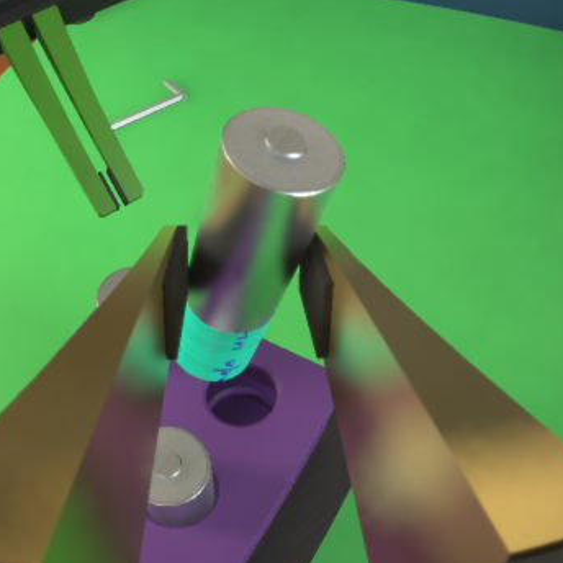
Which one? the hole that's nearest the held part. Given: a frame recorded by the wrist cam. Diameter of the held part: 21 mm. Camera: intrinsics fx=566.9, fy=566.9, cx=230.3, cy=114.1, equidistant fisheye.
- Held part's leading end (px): (211, 344)
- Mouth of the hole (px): (241, 391)
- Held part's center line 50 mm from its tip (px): (257, 223)
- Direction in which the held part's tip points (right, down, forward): [-0.20, 0.76, 0.62]
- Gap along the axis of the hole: 34 mm
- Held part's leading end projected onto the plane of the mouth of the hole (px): (214, 394)
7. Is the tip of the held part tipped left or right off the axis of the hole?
Left
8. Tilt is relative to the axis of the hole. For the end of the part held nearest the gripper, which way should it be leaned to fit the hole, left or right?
left
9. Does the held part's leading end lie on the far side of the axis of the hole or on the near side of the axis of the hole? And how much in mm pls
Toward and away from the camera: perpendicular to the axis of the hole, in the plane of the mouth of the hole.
Near side, 1 mm
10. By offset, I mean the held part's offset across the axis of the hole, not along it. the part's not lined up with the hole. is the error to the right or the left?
to the left
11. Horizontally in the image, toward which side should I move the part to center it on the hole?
The right.
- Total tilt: 11°
